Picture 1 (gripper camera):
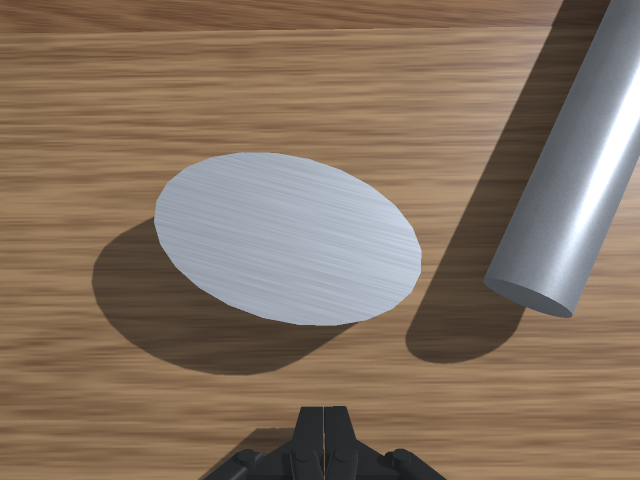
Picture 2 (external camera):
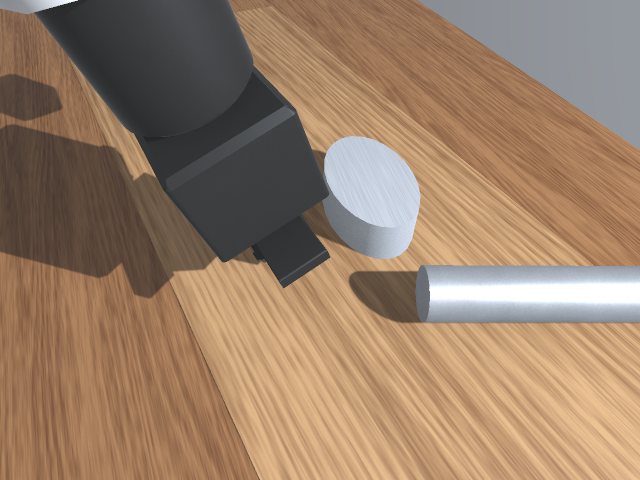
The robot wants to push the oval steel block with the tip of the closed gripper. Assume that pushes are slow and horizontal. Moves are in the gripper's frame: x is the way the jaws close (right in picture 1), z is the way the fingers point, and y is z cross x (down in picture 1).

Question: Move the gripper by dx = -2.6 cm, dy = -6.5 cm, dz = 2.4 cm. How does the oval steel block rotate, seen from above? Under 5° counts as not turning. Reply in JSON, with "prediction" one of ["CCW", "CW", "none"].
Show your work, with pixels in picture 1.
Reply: The push goes from (323, 437) to (248, 231).
In picture 1, it goes mostly up.
The center of mass is at (289, 241).
The push's line passes left of the center of mass.
Pushing up, left of the center of mass, turns it clockwise.
Answer: {"prediction": "CW"}

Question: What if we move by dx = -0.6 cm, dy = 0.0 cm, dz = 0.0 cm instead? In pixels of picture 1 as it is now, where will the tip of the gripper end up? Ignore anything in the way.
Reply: (306, 437)
